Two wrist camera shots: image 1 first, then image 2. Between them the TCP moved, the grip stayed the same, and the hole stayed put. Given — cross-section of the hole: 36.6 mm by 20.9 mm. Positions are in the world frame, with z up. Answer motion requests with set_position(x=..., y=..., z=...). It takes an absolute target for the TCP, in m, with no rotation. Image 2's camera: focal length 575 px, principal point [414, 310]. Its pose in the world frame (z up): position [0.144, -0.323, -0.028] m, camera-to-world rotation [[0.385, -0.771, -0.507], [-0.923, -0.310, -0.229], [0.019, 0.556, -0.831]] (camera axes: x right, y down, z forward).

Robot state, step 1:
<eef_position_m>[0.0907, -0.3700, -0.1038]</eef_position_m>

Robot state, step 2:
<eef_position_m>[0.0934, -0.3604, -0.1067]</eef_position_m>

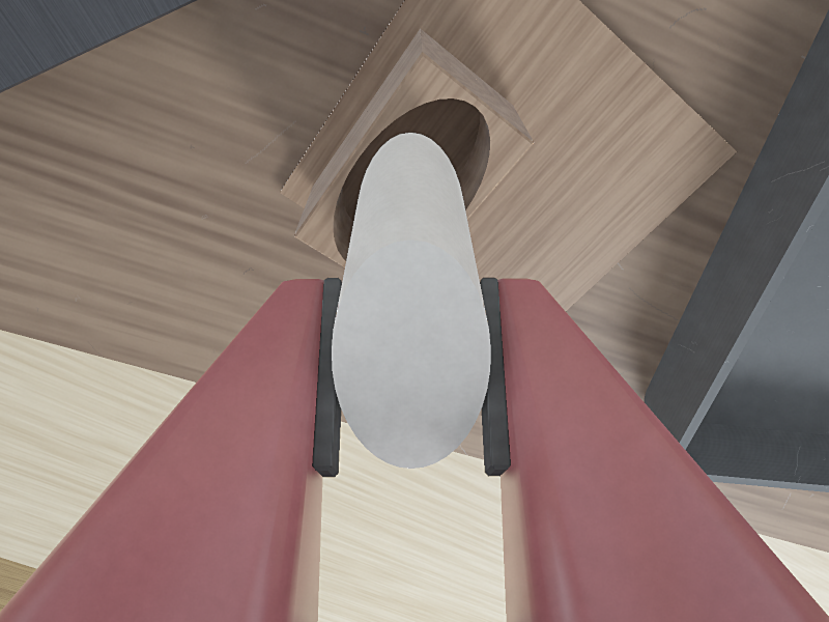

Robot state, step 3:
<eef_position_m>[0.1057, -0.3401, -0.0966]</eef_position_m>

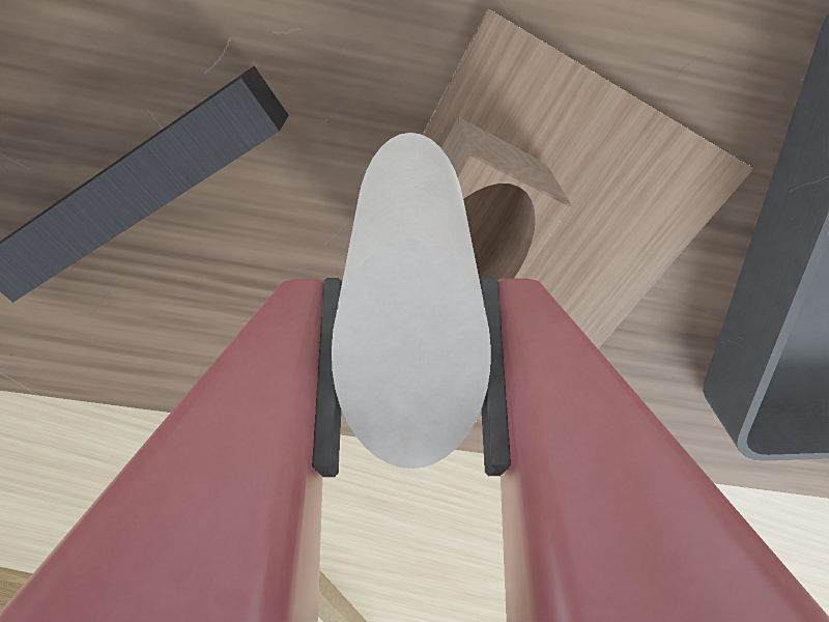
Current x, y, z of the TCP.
[0.1057, -0.3401, -0.0966]
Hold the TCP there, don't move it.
set_position(x=0.1057, y=-0.3401, z=-0.0966)
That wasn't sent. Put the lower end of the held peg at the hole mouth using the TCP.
set_position(x=0.0977, y=-0.3573, z=-0.1116)
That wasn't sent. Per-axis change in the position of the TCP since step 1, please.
[0.0150, 0.0299, 0.0072]
